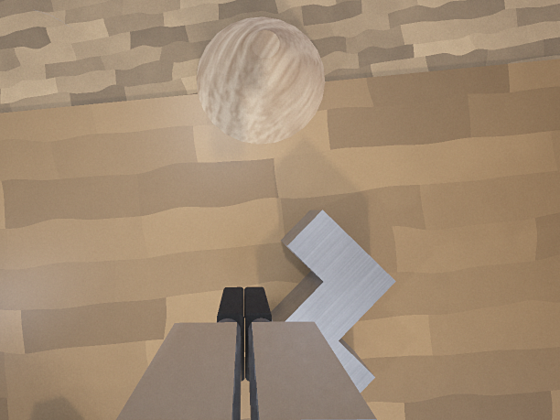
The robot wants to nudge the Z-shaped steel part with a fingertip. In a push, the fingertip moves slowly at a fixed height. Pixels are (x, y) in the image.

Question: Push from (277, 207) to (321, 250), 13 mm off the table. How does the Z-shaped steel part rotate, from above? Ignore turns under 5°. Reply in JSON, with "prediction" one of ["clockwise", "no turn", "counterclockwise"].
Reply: {"prediction": "clockwise"}
